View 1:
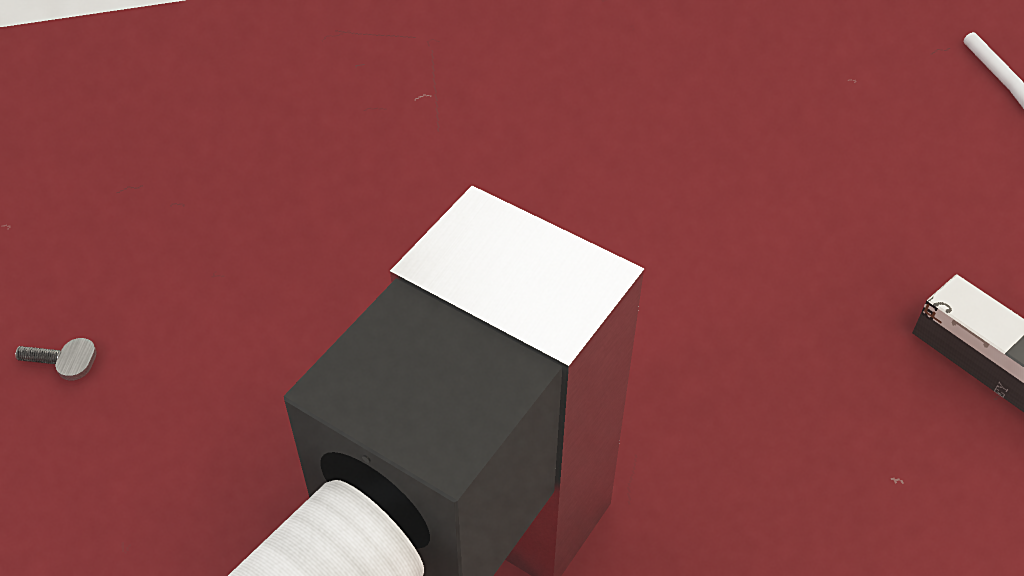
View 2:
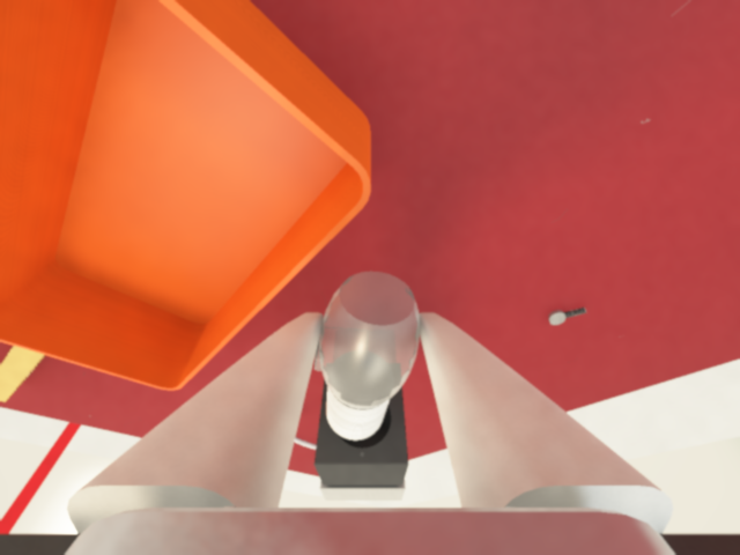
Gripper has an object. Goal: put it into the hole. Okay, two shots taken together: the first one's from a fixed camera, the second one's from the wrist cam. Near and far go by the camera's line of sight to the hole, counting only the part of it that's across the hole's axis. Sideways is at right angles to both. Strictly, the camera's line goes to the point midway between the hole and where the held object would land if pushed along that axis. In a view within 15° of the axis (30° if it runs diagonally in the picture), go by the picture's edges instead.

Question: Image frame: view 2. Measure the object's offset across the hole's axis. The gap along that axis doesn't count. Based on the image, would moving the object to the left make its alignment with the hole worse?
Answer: Yes

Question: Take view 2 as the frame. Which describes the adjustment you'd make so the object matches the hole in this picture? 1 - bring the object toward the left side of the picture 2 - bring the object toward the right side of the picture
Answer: 2

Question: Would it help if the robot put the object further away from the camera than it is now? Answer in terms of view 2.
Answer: No

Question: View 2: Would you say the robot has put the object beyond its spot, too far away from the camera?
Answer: Yes

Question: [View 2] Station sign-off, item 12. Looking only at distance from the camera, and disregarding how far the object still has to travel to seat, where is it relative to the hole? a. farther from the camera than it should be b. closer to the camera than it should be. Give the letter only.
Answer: a

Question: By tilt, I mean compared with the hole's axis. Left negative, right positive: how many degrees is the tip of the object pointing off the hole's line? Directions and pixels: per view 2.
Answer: -7°

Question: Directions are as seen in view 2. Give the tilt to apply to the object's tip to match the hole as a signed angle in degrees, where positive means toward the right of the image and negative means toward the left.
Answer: +7°

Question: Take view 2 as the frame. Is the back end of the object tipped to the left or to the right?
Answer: right

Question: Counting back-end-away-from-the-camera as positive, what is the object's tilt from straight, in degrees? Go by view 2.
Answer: 2 degrees

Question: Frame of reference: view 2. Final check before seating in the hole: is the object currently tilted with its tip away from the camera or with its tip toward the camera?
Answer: It is tilted with its tip 2° toward the camera.
